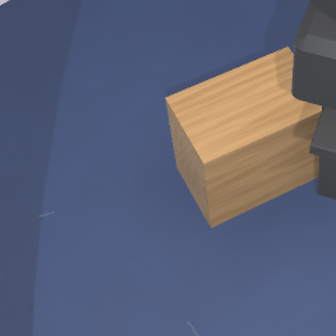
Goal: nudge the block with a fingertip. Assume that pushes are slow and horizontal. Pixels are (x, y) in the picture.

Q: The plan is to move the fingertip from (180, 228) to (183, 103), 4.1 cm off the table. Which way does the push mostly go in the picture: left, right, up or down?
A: up

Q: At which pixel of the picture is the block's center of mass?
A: (248, 138)

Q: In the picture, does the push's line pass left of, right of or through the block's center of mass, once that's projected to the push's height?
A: Left of it

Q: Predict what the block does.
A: It slides, and turns clockwise by about 20° (seen from above).
